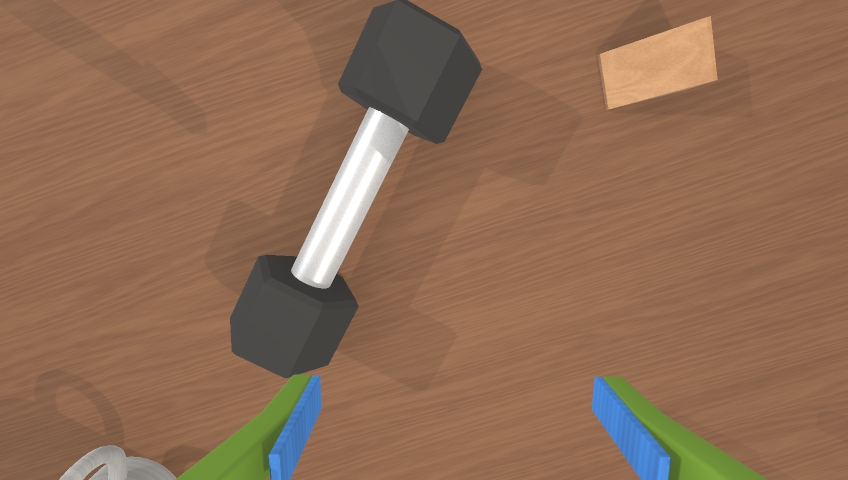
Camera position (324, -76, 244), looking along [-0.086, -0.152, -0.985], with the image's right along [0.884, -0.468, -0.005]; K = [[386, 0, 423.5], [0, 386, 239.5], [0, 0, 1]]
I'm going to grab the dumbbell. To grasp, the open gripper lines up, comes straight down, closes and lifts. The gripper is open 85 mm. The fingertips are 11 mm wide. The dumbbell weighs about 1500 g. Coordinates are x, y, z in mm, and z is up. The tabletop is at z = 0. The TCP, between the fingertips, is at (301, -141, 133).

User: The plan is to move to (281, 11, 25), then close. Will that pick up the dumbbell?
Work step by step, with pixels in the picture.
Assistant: Open fingertips: (198, 65) and (357, 65)
Their height above the table: 25 mm
Way in: a finger hits the dumbbell at (366, 60).
Answer: No.
